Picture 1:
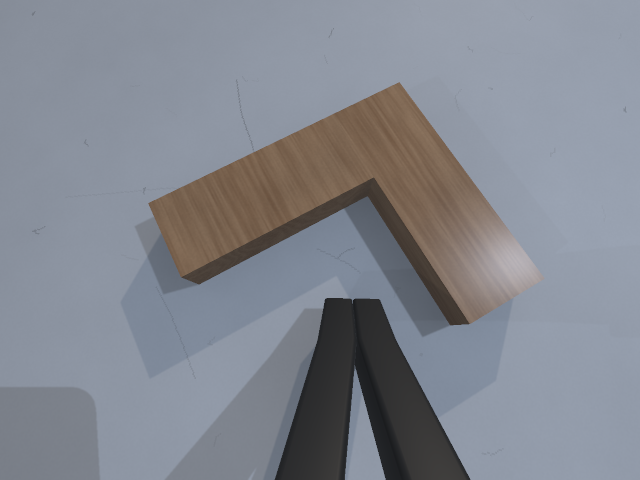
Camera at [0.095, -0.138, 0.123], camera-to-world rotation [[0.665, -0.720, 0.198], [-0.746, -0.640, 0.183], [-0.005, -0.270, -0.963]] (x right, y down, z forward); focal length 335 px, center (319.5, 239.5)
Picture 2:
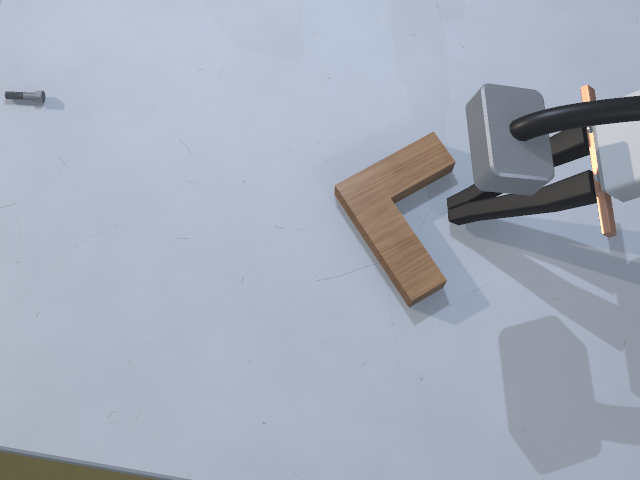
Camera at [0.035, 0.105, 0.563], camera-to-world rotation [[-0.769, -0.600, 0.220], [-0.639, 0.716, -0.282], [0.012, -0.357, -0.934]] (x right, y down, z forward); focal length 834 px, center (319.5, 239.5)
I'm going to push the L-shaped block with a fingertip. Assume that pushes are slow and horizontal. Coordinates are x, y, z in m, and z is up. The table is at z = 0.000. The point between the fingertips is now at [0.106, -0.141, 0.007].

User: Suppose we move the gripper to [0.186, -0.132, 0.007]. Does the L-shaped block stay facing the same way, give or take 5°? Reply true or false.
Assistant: false
